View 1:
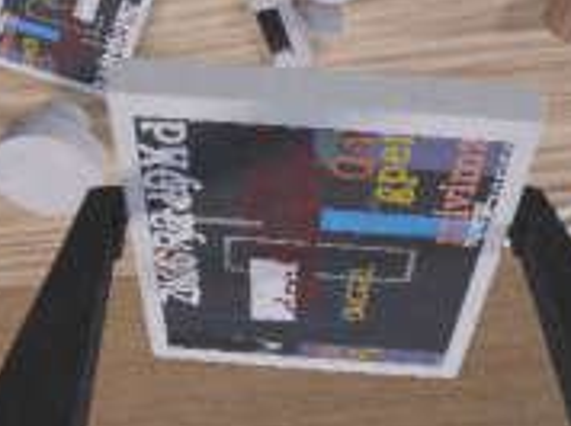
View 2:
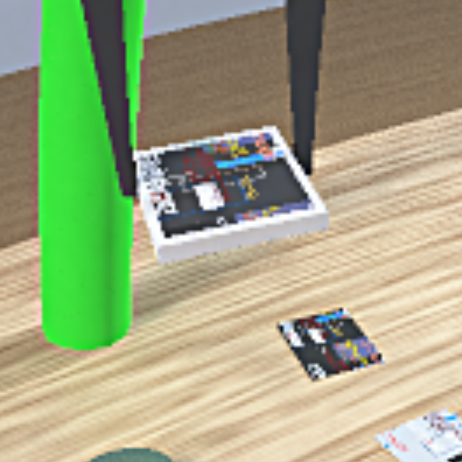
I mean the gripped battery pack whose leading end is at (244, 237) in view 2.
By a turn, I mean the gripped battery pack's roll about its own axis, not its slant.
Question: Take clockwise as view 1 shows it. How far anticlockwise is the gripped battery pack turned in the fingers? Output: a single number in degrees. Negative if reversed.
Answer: -5
